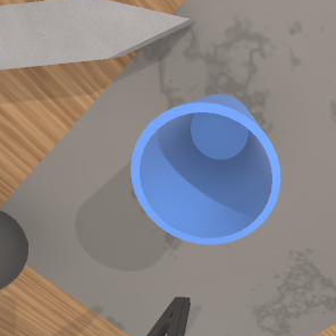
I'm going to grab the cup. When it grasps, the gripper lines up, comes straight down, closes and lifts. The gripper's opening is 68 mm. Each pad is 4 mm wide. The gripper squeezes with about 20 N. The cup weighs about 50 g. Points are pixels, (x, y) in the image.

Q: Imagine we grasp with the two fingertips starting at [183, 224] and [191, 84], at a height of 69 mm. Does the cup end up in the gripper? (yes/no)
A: yes
